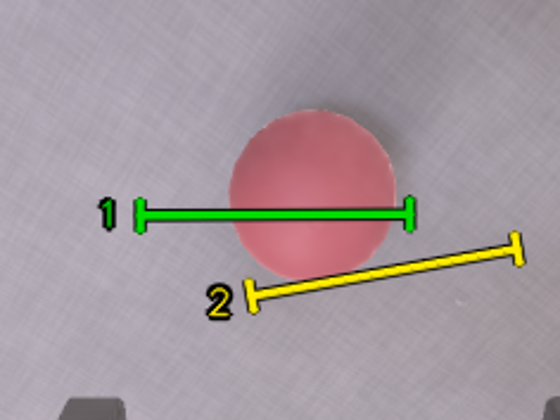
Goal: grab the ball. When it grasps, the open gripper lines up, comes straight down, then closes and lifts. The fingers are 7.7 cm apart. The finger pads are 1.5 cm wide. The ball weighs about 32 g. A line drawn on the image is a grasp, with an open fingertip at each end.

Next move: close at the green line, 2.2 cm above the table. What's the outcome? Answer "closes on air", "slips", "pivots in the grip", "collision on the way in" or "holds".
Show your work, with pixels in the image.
Open fingertips: (140, 215) and (409, 214)
Way in: clear.
The fingers overlap it by 2.5 cm from their tips.
Width at the pads: 4.6 cm
Once gripped, the pads press on it head-on.
Weight: about 32 g
Center of mass: (312, 198), 0.5 cm horizontally from the middle of where it's gripped
The pads can hold that.
Answer: holds
